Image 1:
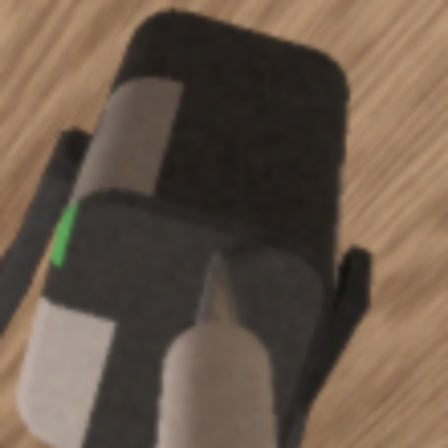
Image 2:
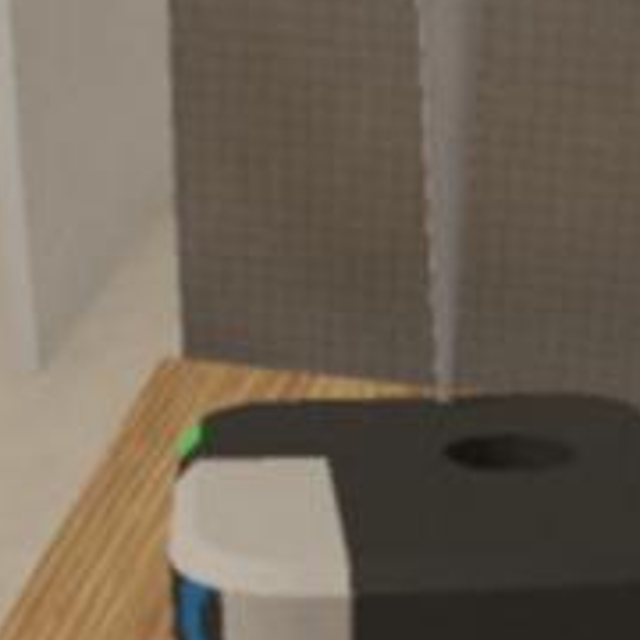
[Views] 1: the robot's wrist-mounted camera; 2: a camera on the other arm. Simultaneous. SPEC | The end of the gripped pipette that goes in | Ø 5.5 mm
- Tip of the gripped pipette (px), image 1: (218, 256)
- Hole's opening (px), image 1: (210, 349)
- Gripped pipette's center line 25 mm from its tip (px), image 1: (217, 335)
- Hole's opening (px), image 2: (510, 452)
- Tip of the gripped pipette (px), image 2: (446, 402)
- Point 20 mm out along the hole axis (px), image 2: (514, 95)
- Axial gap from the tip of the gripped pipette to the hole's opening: 0.2 mm
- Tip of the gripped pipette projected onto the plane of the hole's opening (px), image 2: (446, 405)
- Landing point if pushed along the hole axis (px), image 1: (218, 255)
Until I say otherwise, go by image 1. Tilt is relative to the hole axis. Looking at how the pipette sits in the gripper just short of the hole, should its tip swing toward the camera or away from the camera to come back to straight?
Its tip should swing 10.8° toward the camera.
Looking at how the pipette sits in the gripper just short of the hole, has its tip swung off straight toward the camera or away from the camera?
Its tip has swung 10.8° away from the camera.
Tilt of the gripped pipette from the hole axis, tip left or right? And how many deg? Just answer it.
3.0° left
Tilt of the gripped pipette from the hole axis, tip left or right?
Left
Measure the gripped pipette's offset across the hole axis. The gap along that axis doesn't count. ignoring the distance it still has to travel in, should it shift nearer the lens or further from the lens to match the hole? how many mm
further from the lens, 11.1 mm
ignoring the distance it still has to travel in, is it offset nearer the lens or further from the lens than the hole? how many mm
nearer the lens, 11.1 mm
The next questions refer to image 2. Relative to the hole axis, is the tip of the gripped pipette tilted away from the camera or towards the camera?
Towards
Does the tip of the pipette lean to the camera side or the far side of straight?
It leans to the camera side, by 11.2°.
